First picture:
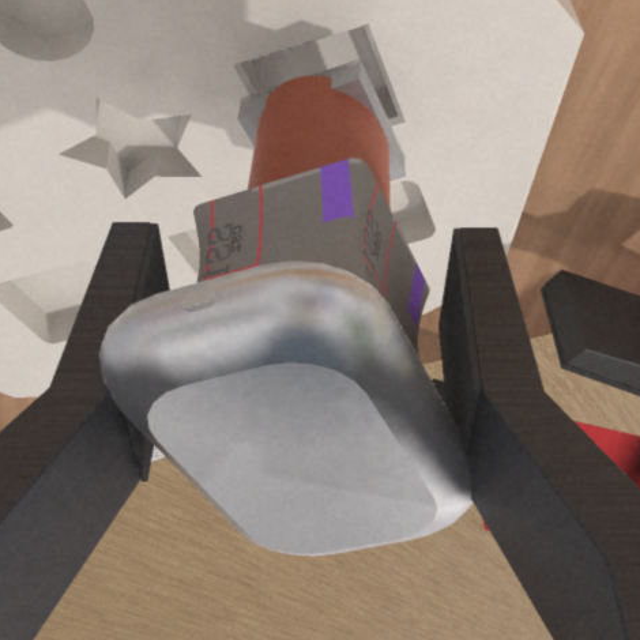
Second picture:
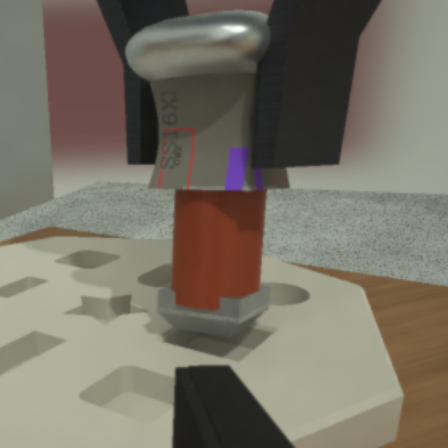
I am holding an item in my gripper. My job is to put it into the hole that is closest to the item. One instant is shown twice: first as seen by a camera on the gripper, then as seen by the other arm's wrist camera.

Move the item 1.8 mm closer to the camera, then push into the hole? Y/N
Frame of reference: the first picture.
No. Tilt the item's back end 5.5 degrees right and 7.2 degrees farther from the camera, pivoting on its tip. Twist it 4.1 degrees clockwise, as seen from its back end. Then make that move, and push it straight in.
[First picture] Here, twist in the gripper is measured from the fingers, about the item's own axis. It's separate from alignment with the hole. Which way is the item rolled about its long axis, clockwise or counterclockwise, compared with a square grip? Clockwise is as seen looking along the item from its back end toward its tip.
counterclockwise
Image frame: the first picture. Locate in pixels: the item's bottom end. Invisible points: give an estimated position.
[326, 112]
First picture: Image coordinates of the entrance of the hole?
[323, 94]
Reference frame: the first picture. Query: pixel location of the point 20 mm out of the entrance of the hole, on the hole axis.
[330, 177]
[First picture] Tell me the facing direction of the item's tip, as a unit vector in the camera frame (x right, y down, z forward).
[0.01, -0.66, 0.75]
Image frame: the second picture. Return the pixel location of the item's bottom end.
[213, 326]
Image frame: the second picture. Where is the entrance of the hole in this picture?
[216, 334]
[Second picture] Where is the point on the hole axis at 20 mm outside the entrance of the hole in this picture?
[219, 260]
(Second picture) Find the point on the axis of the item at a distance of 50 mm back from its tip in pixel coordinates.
[224, 123]
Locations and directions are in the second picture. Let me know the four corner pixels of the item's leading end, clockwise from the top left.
[175, 328], [199, 318], [250, 325], [229, 337]
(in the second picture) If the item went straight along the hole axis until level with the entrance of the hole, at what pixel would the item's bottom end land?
[212, 336]
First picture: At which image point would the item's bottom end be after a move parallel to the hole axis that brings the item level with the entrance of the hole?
[325, 102]
